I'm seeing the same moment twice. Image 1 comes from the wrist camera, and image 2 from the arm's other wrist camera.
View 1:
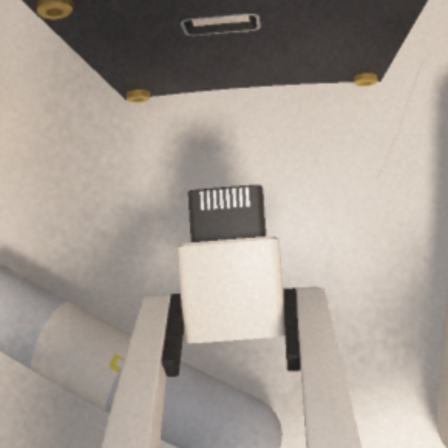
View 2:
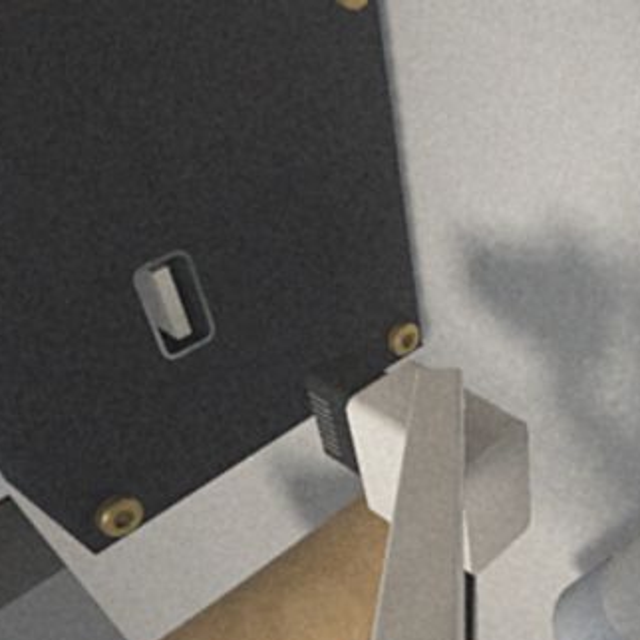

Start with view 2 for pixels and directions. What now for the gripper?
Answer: It's lined up and straight, so push it straight in.
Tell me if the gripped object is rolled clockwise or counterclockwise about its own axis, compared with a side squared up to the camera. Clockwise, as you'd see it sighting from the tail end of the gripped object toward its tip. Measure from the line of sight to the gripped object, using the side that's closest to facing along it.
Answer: Clockwise
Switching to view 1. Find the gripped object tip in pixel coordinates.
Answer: (226, 189)
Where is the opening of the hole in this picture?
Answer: (221, 24)
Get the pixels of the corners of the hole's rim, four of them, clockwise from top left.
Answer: (182, 20), (255, 14), (257, 29), (188, 35)
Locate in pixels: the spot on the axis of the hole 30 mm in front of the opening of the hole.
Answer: (225, 166)
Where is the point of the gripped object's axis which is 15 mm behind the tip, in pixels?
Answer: (231, 266)
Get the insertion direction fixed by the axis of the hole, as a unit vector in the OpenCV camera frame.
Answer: [-0.06, -0.99, -0.09]
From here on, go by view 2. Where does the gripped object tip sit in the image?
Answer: (336, 403)
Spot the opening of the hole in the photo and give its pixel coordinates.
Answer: (176, 305)
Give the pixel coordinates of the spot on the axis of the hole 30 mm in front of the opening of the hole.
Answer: (313, 388)
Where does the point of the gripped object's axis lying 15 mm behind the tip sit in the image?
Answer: (417, 452)
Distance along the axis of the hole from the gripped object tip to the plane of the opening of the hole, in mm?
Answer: 35 mm
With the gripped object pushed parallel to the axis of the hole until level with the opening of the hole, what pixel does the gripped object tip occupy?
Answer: (175, 306)
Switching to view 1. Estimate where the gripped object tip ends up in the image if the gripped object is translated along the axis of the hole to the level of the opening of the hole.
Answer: (220, 24)
